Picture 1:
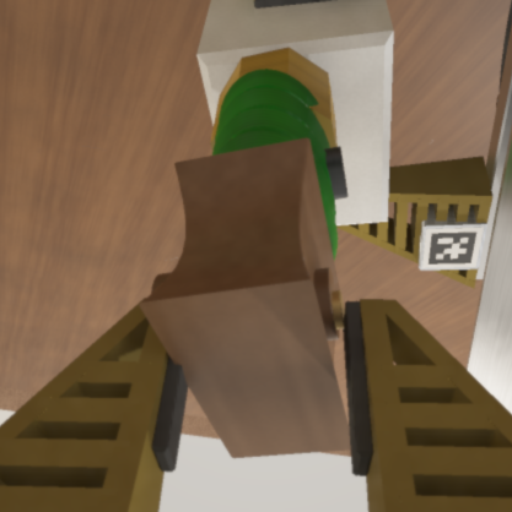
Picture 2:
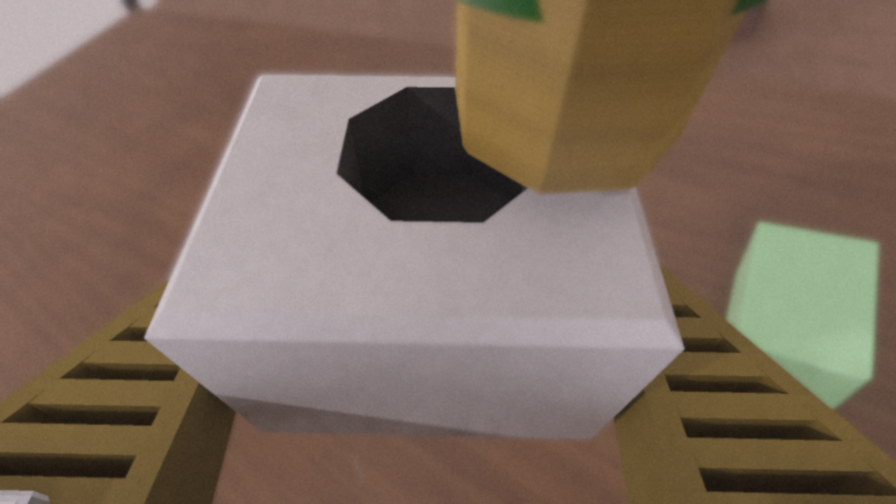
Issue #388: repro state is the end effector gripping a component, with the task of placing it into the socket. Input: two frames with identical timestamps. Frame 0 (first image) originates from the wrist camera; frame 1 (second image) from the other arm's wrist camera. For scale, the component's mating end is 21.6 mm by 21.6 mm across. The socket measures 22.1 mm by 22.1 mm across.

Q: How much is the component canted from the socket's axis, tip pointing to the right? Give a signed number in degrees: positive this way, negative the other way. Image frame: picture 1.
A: 0

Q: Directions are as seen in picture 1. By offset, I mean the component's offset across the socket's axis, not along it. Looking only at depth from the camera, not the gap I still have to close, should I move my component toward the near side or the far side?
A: Toward the far side.

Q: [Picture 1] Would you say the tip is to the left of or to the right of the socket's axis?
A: left
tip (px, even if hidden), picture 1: [277, 102]
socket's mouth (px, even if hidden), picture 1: [284, 147]
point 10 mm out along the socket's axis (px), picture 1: [283, 173]
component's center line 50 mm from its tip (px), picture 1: [268, 281]
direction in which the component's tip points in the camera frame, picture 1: [0.04, -0.76, 0.65]
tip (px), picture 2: [560, 120]
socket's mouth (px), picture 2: [440, 146]
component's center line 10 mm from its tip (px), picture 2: [584, 26]
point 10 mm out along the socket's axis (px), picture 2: [439, 64]
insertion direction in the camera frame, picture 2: [0.00, 0.58, 0.82]
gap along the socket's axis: 4 mm
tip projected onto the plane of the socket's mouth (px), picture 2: [553, 148]
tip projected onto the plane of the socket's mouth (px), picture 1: [278, 92]
